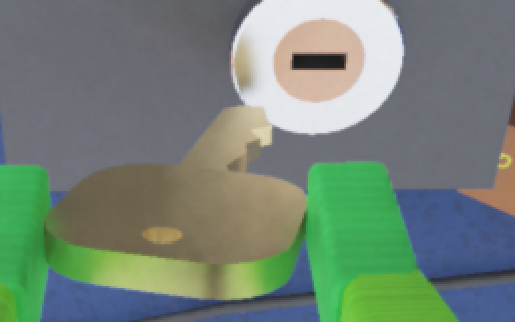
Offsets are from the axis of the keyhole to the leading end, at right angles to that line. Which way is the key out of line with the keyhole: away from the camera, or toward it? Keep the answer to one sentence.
It is out of line away from the camera.

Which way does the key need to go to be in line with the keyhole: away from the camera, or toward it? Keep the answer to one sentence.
It needs to go toward the camera.

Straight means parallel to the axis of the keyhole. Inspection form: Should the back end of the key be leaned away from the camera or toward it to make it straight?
The back end should be leaned 18° away from the camera.

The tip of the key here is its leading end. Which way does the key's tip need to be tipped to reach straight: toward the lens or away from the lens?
Toward the lens, by 18°.

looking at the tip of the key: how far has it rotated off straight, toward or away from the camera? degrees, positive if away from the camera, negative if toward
+18°

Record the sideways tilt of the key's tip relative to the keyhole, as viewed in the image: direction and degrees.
Right, 11°

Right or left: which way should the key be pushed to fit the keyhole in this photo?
It should be pushed to the right.
